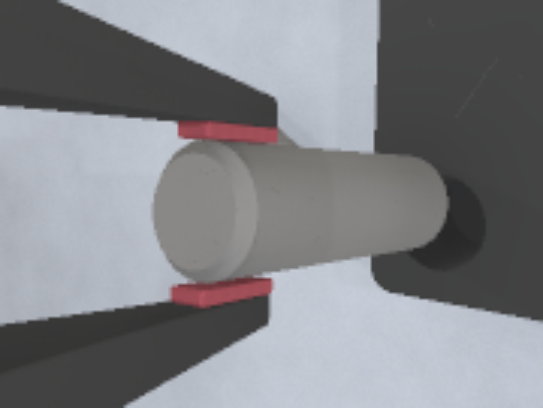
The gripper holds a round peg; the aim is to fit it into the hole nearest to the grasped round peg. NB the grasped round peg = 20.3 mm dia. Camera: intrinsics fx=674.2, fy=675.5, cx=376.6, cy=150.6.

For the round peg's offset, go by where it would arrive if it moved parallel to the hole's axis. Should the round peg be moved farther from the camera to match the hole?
No
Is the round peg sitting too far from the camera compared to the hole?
Yes
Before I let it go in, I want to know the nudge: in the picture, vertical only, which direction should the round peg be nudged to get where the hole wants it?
Down
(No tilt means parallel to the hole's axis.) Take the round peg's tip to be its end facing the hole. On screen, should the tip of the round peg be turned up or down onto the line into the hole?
up
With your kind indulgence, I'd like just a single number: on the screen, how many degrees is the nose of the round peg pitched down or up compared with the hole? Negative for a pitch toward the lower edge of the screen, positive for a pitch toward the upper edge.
-5.7°
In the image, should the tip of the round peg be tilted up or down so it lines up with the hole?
up
